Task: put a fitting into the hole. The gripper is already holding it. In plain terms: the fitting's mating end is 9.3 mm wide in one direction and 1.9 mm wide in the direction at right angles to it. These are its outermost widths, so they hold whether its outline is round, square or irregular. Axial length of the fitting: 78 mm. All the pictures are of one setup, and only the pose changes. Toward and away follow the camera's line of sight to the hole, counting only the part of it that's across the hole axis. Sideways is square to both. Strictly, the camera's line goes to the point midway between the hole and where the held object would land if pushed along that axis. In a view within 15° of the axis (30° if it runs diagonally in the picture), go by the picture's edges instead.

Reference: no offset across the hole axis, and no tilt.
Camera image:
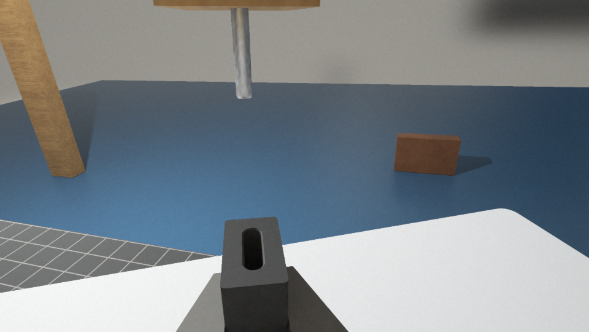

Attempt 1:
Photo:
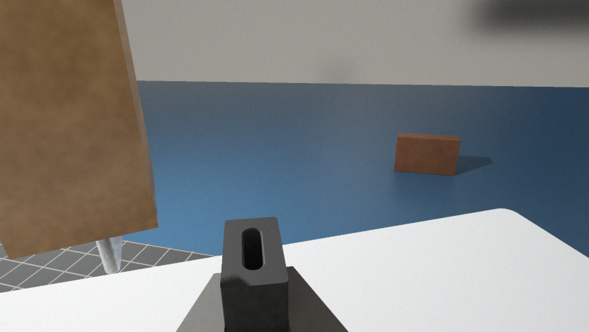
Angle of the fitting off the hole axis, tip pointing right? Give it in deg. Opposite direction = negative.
1
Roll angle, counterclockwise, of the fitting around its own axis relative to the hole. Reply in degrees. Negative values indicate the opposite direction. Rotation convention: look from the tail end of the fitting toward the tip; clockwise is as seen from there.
15
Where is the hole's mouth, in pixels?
(252, 247)

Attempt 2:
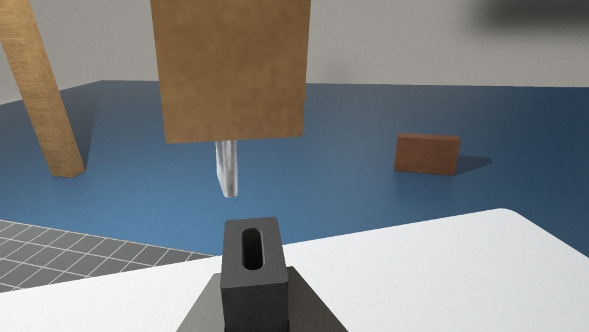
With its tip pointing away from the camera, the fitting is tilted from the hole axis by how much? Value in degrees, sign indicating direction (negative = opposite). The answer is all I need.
-4
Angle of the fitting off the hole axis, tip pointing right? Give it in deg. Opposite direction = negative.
-3
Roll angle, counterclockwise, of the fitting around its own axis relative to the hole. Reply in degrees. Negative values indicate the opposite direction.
11
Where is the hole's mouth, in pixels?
(252, 247)

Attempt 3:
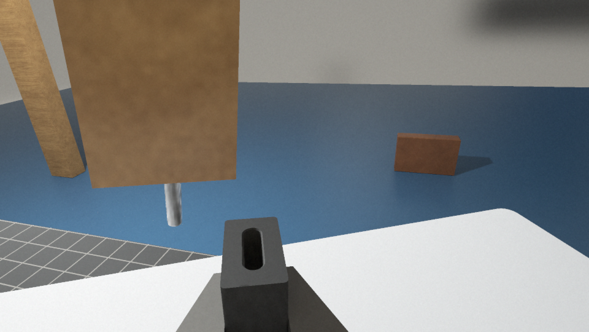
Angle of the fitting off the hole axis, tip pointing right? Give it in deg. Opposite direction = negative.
-4
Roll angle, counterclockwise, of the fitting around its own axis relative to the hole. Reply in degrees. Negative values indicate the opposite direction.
9
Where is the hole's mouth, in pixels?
(252, 247)

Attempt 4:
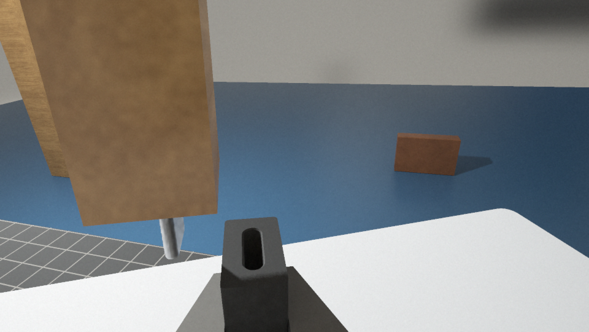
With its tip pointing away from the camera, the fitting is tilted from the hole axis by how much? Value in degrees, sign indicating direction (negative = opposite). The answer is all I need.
-4
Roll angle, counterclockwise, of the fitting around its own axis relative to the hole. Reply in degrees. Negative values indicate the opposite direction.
3
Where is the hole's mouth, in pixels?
(252, 247)

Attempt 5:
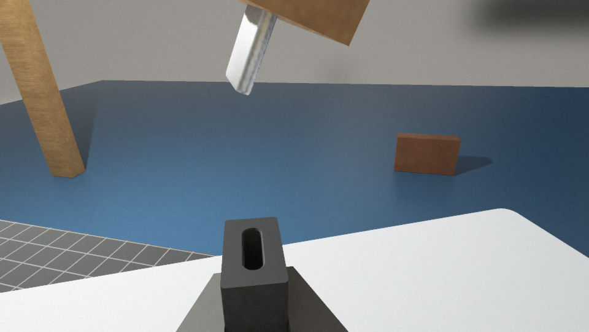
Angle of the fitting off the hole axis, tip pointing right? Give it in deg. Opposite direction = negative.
-22
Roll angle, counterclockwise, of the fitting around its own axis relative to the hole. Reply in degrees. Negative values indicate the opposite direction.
12
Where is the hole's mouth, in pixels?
(252, 247)

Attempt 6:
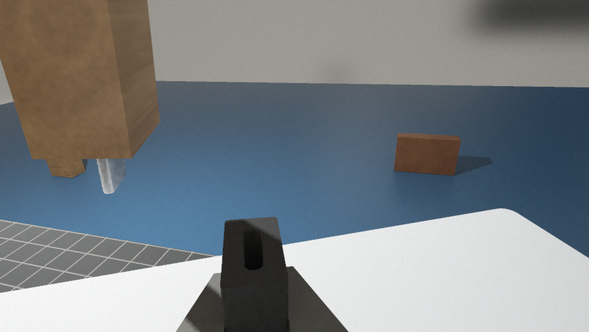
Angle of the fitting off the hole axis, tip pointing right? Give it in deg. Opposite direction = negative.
-3
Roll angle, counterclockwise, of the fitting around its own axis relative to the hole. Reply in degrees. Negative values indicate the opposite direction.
0
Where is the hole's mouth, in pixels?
(252, 247)
